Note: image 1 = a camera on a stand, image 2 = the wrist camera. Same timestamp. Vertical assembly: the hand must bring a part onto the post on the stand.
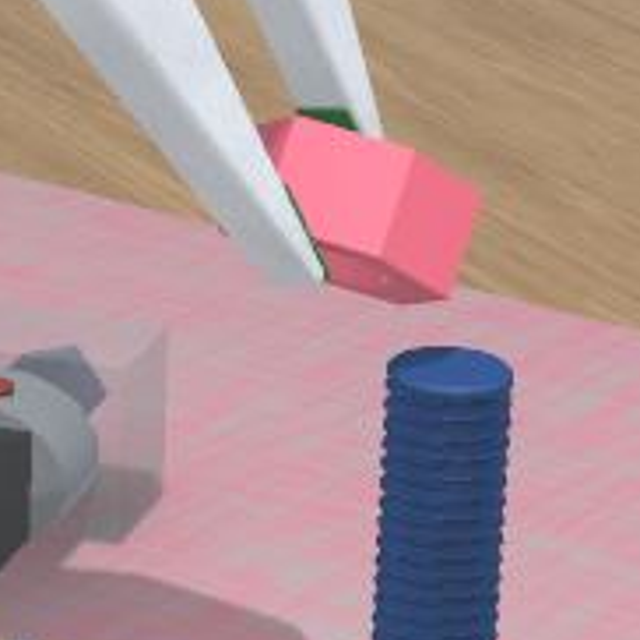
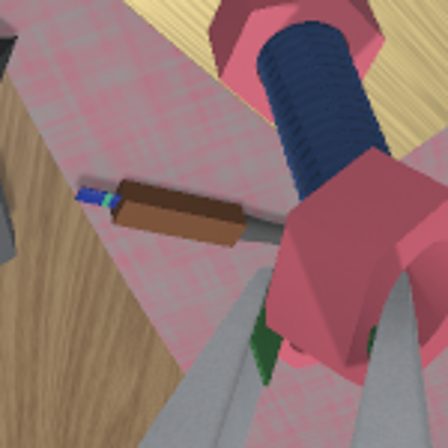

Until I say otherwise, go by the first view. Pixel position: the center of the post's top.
[450, 366]
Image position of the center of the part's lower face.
[332, 265]
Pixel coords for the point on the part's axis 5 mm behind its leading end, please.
[342, 234]
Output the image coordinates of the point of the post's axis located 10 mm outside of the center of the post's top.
[453, 303]
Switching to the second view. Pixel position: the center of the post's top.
[370, 242]
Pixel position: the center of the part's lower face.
[340, 252]
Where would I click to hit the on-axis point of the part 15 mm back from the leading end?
[411, 295]
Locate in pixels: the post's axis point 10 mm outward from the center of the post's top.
[387, 285]
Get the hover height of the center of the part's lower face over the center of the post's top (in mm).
13.5 mm
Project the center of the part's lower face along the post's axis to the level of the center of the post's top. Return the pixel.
[318, 192]
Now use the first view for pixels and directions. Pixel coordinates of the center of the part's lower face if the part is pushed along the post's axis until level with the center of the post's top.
[328, 350]
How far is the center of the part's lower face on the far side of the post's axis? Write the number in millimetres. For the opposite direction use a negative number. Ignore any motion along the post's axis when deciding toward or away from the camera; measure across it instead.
+4.1
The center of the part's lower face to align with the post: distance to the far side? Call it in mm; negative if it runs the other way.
-4.1
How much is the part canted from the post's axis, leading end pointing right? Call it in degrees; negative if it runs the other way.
-15.2
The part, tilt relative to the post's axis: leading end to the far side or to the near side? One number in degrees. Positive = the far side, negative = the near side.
-29.5
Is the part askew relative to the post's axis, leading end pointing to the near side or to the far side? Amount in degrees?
Near side, 29.5 degrees
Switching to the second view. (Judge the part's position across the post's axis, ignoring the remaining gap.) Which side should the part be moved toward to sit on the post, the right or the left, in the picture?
right
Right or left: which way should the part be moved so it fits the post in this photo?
right
